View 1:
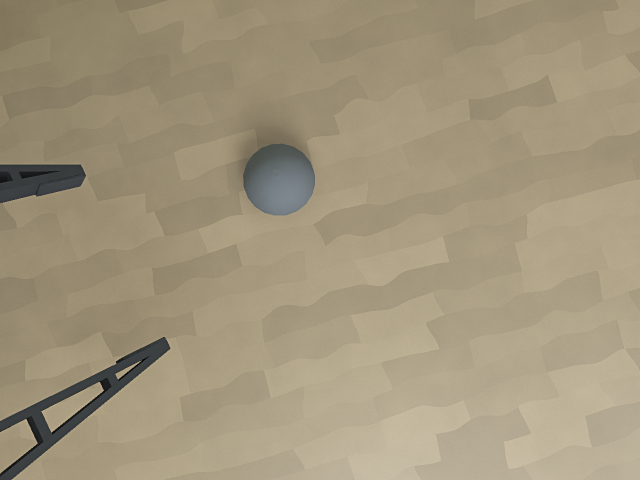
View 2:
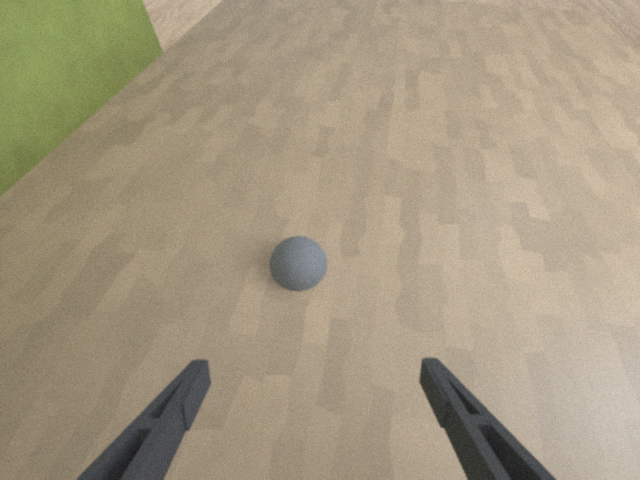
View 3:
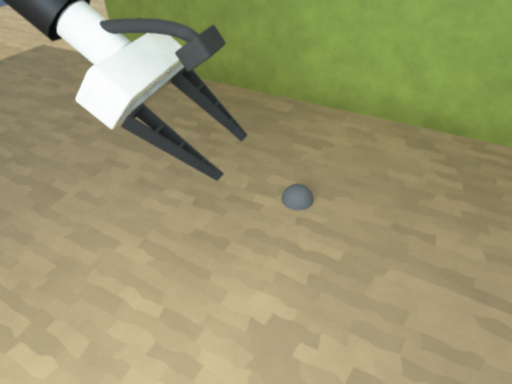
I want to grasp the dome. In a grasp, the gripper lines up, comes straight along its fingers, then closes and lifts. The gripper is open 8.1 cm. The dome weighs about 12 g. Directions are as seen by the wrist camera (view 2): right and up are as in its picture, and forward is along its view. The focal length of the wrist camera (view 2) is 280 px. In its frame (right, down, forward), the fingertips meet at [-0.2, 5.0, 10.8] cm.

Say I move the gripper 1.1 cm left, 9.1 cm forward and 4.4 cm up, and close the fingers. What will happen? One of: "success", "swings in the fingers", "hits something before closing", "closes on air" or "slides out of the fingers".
success
